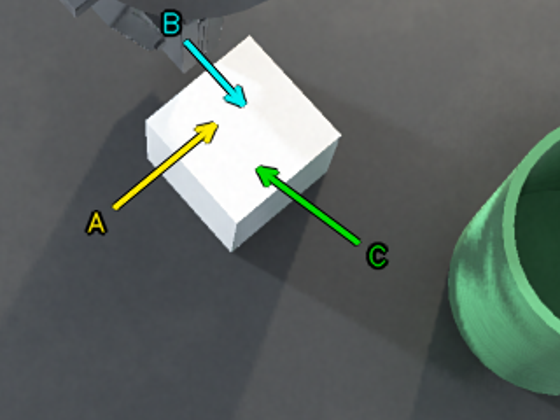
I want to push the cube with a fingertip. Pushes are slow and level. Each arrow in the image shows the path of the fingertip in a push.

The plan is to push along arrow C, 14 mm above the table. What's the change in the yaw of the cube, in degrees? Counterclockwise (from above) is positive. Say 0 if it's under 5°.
0
